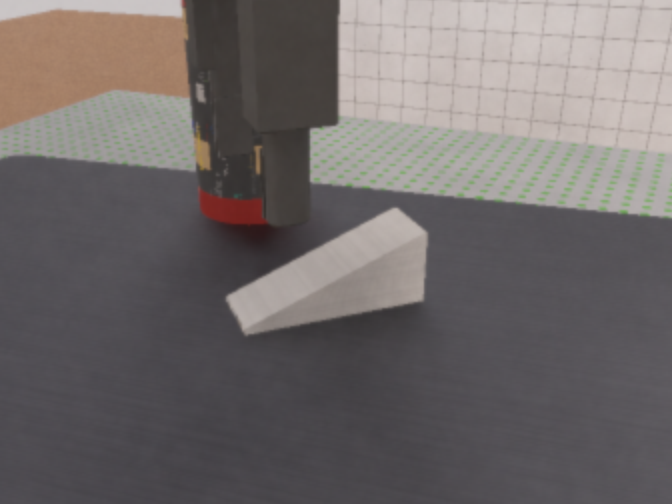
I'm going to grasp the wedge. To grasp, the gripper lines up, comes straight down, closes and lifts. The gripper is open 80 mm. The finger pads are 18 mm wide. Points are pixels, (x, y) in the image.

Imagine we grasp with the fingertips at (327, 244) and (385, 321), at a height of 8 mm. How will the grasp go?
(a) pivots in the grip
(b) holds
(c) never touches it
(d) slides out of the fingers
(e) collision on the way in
b
